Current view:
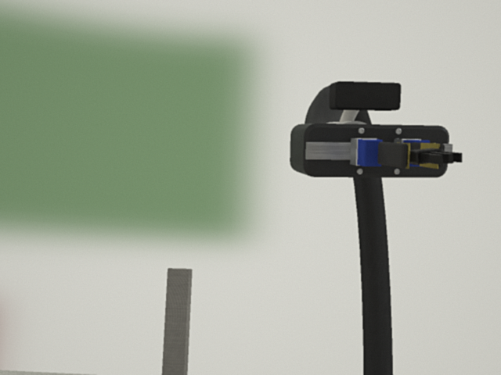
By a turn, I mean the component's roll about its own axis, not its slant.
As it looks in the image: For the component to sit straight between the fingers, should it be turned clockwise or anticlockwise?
clockwise
